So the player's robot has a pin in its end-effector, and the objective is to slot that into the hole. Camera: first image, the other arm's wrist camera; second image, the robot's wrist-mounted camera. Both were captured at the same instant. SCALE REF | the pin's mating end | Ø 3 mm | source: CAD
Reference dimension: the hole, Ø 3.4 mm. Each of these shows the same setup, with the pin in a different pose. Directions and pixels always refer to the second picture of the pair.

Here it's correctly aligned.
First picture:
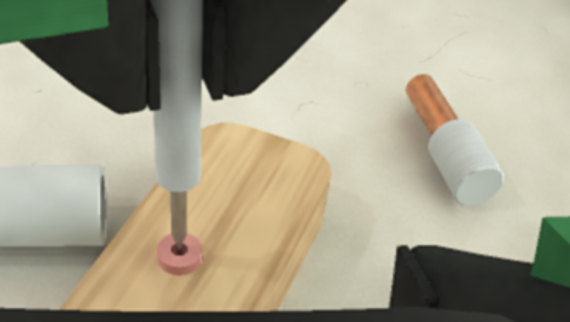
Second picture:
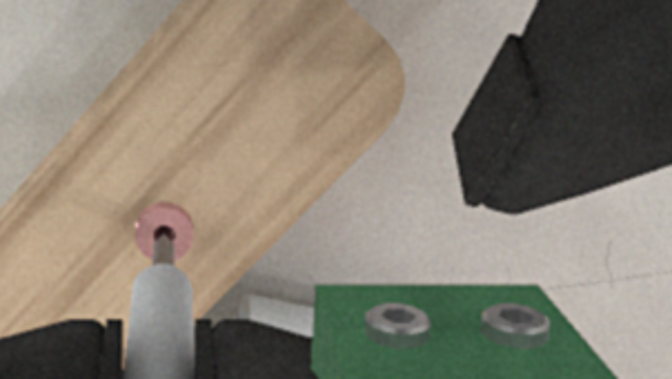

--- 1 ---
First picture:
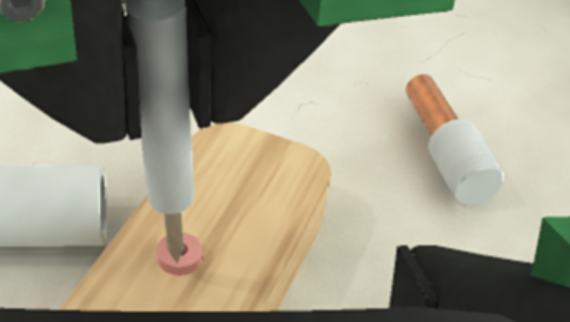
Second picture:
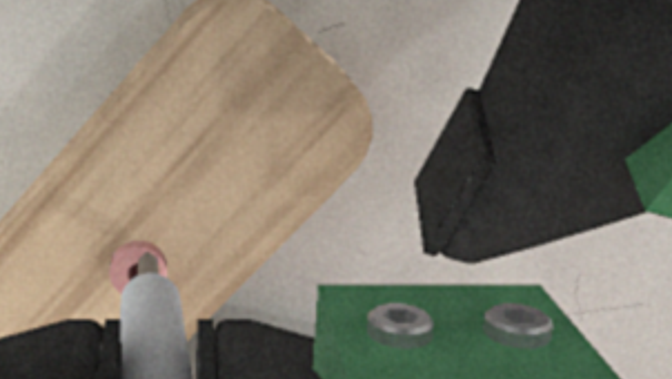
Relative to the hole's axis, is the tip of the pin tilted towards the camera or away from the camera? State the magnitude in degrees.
Away, 4°
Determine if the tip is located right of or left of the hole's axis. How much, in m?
Right, 0.0011 m
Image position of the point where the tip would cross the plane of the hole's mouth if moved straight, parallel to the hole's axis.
(147, 250)

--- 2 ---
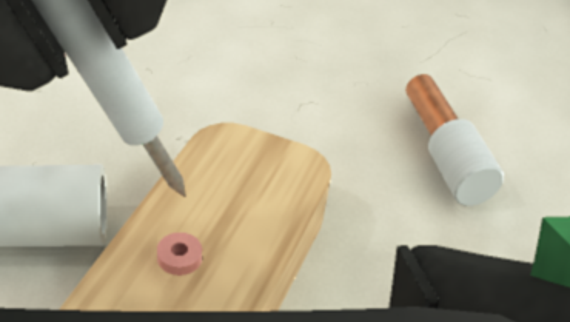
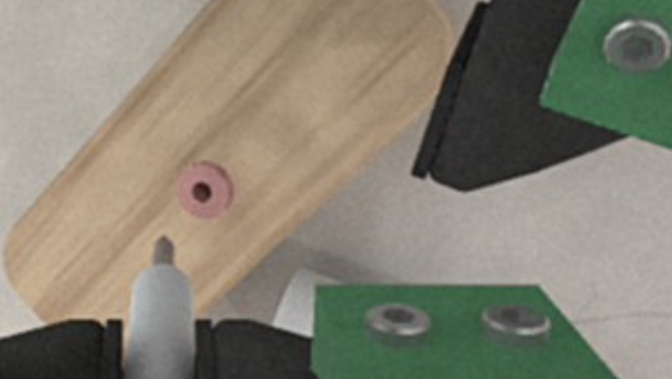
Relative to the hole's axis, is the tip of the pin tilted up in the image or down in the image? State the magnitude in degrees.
Up, 1°
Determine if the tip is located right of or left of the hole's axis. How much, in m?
Left, 0.0022 m
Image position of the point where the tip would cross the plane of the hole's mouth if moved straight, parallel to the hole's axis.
(188, 215)
